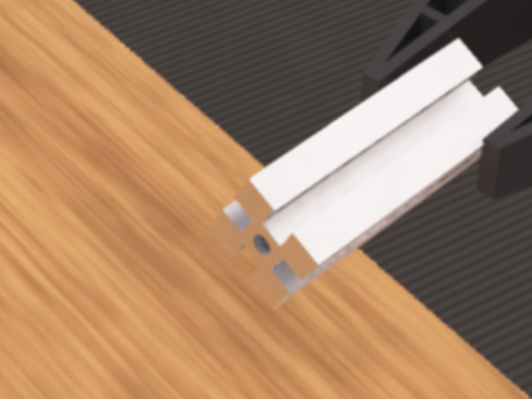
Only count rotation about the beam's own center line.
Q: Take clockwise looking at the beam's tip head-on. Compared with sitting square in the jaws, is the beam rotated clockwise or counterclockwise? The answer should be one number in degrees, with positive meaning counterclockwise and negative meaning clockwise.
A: -29.6

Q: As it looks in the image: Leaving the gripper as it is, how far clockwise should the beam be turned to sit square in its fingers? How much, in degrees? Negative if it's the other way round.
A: -29.6

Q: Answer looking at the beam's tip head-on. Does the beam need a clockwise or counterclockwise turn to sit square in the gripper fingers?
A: counterclockwise
